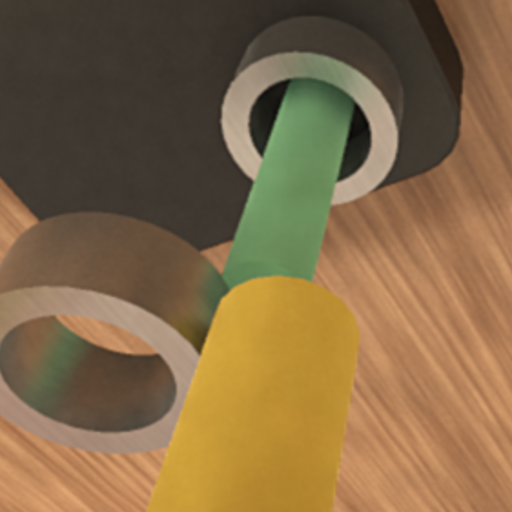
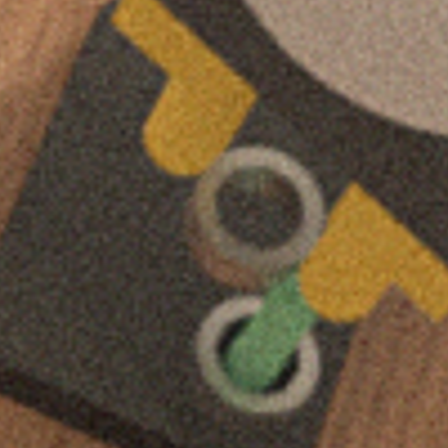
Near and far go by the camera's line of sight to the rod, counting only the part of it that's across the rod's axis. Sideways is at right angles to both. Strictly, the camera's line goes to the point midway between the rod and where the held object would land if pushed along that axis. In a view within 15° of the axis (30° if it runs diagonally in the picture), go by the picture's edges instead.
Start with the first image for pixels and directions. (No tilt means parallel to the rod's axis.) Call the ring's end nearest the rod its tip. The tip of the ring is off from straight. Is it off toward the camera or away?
toward
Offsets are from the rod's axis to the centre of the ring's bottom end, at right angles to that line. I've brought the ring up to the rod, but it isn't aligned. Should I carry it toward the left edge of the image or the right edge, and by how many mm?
The right edge, 12.5 mm
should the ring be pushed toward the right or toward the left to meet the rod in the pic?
toward the right
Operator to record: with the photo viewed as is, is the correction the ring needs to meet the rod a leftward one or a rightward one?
Rightward
